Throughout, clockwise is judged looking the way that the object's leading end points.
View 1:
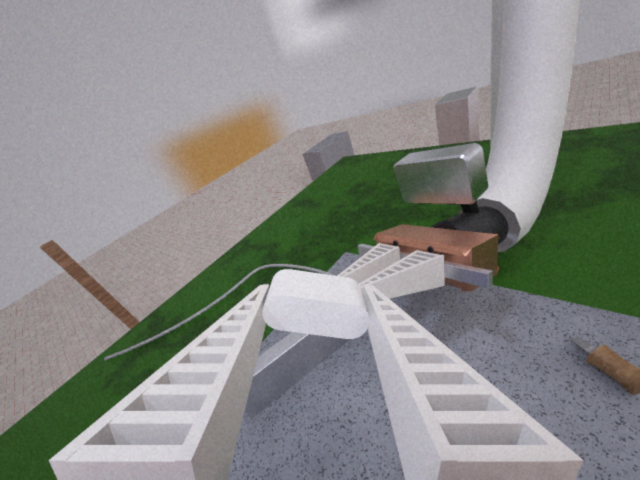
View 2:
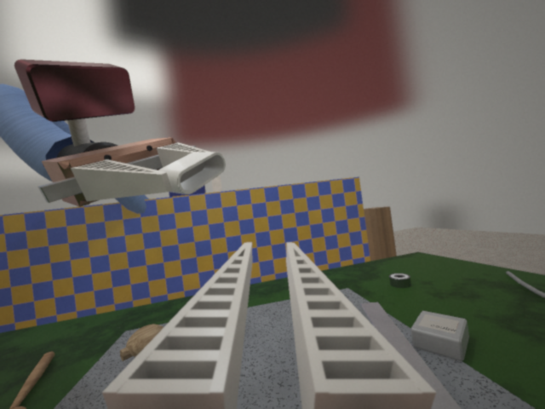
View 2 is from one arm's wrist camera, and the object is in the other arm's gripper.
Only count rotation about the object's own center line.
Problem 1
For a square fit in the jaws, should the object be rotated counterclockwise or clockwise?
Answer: counterclockwise

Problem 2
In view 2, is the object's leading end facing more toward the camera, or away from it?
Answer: toward

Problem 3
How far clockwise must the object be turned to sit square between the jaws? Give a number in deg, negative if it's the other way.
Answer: -9
